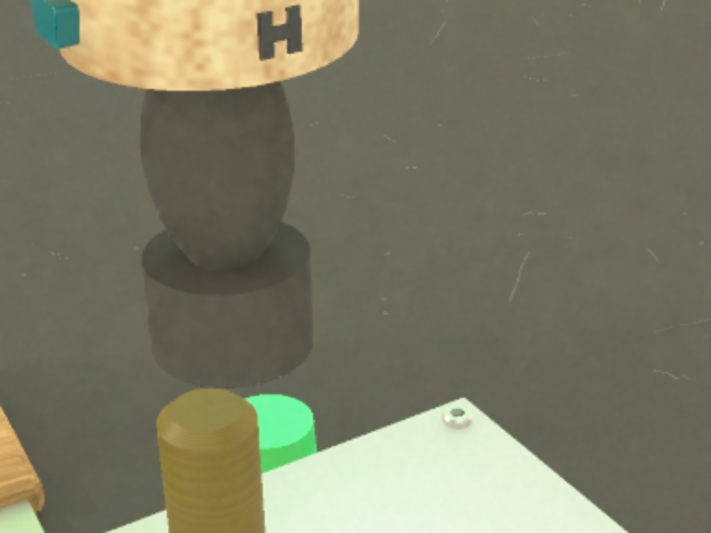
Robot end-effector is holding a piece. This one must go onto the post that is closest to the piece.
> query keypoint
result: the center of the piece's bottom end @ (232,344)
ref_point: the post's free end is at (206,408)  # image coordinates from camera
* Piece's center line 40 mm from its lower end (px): (211,57)
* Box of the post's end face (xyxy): [169, 388, 243, 430]
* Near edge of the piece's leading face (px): (237,389)
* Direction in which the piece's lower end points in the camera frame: [0.02, 0.83, 0.55]
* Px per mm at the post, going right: 6.9
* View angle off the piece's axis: 58°
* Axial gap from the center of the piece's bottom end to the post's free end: 16.4 mm
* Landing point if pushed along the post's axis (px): (240,443)
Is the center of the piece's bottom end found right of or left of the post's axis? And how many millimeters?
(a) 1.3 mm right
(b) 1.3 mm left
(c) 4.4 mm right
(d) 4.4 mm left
c
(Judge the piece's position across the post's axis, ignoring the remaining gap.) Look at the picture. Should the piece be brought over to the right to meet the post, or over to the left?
left
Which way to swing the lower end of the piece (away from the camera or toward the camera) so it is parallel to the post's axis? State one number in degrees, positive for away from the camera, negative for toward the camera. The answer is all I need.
0
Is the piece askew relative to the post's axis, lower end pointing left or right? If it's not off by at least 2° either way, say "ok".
ok
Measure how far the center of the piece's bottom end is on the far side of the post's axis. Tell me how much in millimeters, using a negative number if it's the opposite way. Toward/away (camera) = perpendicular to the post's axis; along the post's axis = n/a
-9.1
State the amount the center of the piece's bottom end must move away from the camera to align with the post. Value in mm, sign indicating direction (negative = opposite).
9.1
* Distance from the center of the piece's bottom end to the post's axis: 10.1 mm
